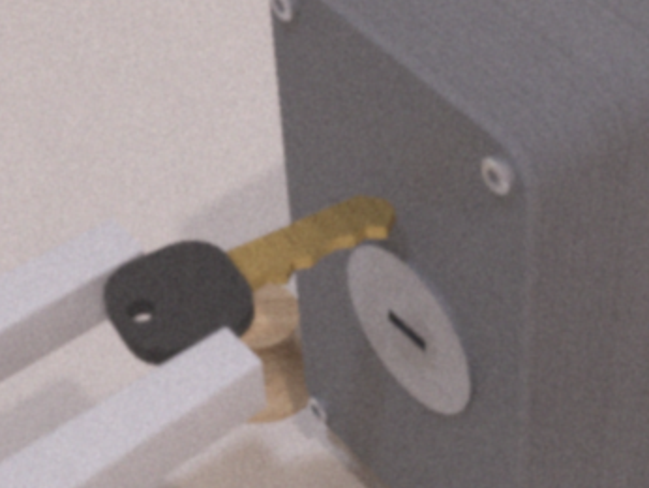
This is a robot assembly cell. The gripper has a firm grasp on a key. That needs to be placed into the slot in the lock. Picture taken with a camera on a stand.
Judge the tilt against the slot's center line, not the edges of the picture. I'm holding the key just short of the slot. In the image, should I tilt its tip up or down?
Up

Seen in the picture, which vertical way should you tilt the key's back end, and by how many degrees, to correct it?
Down, 7°

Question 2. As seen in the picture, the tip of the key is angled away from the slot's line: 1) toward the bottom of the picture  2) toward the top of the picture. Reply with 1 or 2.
1

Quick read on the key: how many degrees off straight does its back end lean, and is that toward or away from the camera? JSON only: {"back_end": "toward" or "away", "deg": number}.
{"back_end": "away", "deg": 5}

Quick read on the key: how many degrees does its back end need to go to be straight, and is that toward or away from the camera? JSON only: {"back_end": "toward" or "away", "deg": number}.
{"back_end": "toward", "deg": 5}

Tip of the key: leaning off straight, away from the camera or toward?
Toward

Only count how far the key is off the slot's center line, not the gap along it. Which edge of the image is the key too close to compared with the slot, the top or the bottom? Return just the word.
top

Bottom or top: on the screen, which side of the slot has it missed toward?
top

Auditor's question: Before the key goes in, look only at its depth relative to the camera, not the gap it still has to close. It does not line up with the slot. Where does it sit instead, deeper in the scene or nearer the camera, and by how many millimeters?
Nearer the camera, 20.9 mm

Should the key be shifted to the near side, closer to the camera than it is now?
No

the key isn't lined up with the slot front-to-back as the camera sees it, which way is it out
forward, toward the camera
